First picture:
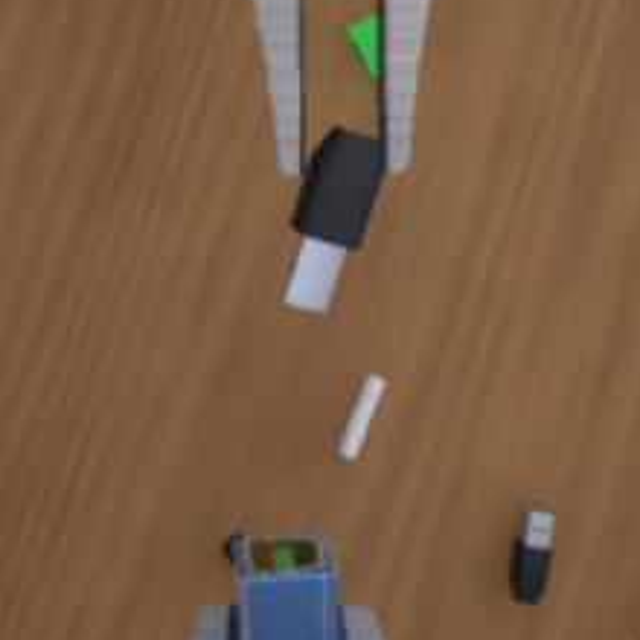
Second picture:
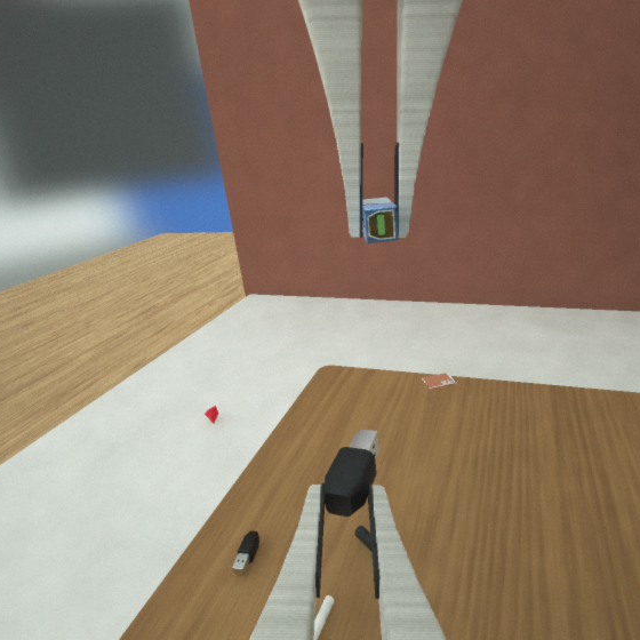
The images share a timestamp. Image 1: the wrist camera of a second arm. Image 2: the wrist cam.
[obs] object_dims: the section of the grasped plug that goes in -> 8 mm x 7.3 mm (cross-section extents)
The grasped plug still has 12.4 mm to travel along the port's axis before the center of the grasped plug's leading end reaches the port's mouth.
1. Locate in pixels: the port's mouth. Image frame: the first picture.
(284, 554)

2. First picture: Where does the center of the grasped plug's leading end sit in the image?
(302, 304)

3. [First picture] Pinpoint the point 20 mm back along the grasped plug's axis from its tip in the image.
(337, 193)

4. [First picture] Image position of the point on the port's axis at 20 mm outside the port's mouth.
(280, 376)

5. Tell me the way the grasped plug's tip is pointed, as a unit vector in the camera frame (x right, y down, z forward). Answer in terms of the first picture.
[-0.30, 0.95, 0.02]

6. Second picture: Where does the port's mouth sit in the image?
(381, 225)

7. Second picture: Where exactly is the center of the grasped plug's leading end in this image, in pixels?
(368, 439)

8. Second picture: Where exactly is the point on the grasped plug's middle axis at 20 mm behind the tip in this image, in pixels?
(350, 478)

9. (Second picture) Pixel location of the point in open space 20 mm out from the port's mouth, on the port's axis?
(387, 235)

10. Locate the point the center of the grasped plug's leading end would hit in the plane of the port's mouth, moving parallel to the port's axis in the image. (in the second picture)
(366, 419)

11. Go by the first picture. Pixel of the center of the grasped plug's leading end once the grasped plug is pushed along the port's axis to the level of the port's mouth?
(303, 375)

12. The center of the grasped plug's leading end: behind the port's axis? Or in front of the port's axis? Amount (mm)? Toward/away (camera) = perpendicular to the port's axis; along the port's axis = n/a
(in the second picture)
69.2 mm behind

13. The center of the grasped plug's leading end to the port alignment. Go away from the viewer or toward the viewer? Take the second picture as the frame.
Toward

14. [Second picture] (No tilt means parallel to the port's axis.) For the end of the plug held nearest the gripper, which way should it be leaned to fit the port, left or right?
right

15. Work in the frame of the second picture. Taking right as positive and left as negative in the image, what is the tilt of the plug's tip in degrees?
19°
